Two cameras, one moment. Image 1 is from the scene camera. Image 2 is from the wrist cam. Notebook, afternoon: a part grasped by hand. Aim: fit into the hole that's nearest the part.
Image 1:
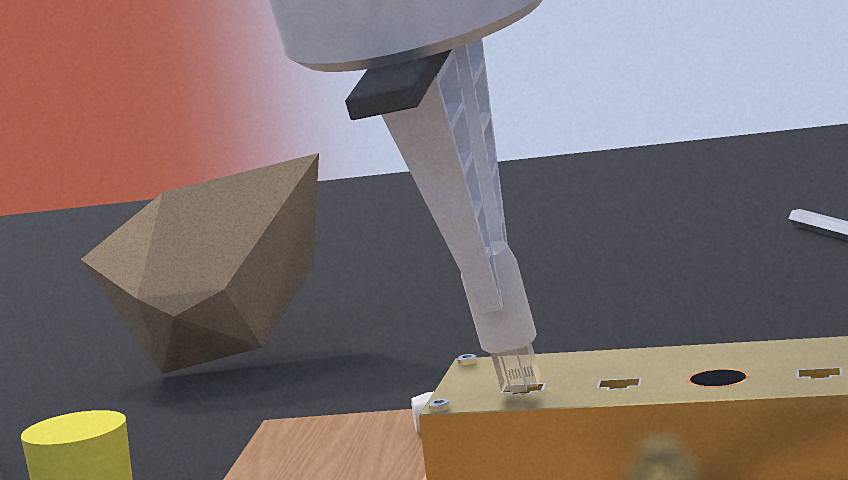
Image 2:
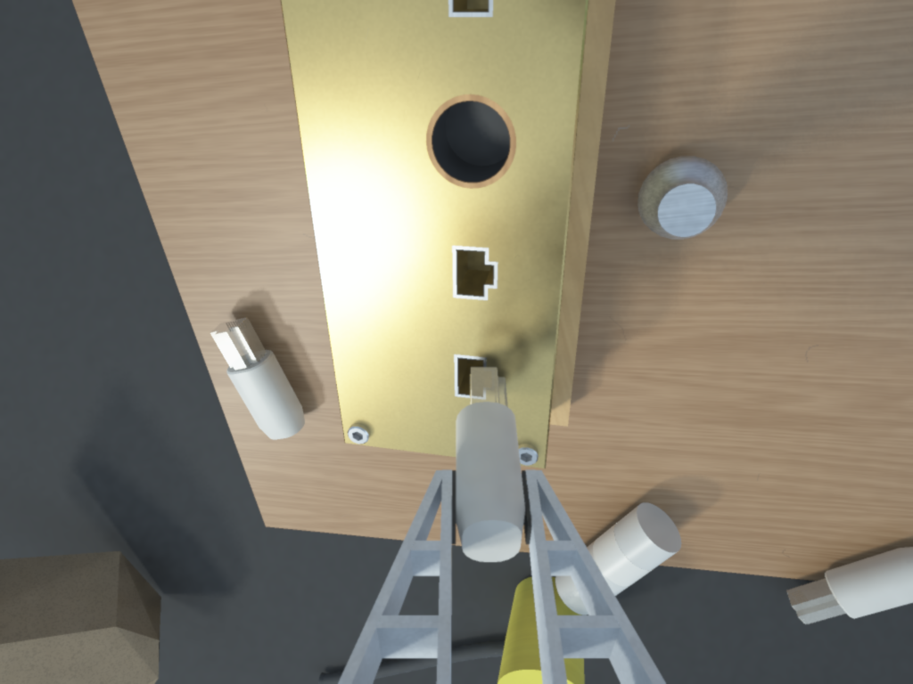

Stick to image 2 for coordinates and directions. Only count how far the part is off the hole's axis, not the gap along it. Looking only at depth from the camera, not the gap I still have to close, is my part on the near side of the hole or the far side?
It's on the near side.
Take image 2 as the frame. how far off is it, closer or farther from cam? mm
closer, 1 mm
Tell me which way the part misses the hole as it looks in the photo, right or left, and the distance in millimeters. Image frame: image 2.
Right, 4 millimeters
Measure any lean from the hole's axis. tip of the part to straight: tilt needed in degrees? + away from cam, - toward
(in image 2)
+4.0°
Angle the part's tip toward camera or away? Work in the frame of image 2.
away
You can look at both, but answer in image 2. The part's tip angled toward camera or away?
toward
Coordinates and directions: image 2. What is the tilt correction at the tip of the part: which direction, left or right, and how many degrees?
Right, 12.3°
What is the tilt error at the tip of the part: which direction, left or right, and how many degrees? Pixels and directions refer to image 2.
Left, 12.3°
